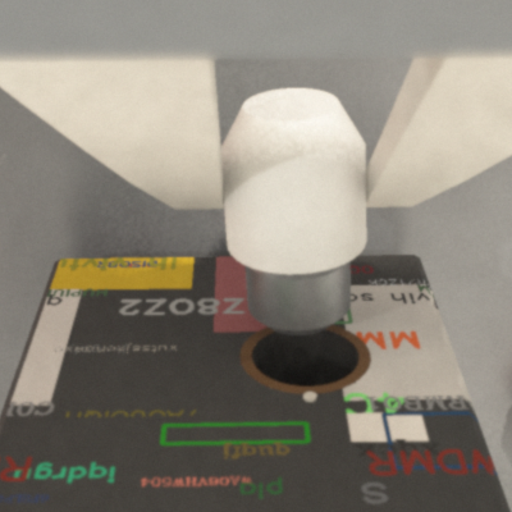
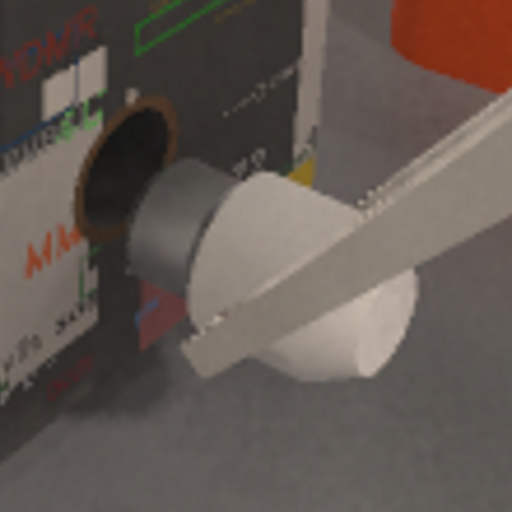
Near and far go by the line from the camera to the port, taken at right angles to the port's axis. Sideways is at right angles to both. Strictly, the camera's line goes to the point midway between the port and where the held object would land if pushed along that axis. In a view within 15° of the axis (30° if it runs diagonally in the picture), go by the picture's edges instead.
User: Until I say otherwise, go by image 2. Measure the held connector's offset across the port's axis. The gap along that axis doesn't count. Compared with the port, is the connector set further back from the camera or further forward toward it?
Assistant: Further back
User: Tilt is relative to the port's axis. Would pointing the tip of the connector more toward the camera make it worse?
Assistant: Yes
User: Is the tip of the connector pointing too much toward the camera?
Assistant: Yes
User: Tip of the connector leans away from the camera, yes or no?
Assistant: No
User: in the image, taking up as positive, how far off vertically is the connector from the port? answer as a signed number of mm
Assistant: -3.3 mm
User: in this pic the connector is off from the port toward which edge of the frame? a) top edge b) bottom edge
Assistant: b
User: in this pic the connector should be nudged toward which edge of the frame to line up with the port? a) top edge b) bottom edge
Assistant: a
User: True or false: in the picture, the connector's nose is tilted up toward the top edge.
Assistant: False
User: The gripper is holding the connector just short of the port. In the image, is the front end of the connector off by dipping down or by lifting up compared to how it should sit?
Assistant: down
